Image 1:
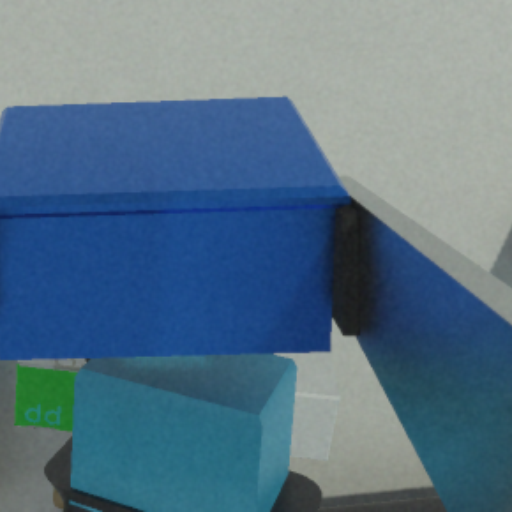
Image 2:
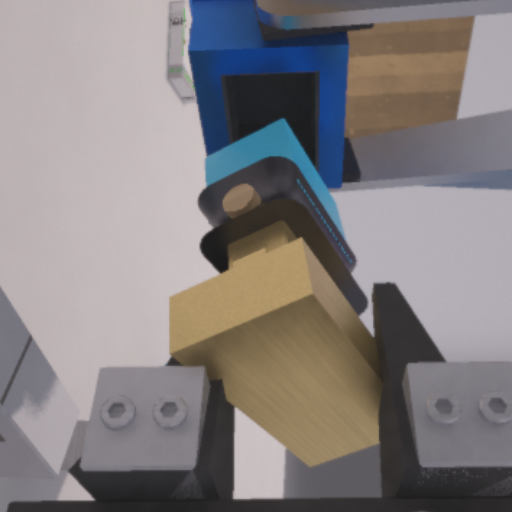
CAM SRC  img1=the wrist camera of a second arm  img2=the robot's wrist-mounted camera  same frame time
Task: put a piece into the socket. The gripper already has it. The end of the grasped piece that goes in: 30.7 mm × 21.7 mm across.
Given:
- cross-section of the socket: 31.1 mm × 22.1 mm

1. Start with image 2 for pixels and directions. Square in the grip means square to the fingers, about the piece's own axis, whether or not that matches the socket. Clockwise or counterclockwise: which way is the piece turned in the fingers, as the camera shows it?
counterclockwise
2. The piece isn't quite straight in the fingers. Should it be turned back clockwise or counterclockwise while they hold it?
It should be turned back clockwise, 25 degrees.
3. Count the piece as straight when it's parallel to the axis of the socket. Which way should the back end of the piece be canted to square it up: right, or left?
It should be canted left.
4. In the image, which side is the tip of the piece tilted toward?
Left
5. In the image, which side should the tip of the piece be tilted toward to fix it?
Right
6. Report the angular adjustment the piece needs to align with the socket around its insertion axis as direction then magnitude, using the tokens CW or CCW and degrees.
CW 25
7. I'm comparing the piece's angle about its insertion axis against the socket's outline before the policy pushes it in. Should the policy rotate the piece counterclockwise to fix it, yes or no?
No.
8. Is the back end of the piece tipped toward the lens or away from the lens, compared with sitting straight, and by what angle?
Toward the lens, 5°
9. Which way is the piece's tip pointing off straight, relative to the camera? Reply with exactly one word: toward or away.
away
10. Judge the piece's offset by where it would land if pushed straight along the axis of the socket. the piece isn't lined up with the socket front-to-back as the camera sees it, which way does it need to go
forward, toward the camera
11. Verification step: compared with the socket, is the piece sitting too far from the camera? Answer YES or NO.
YES
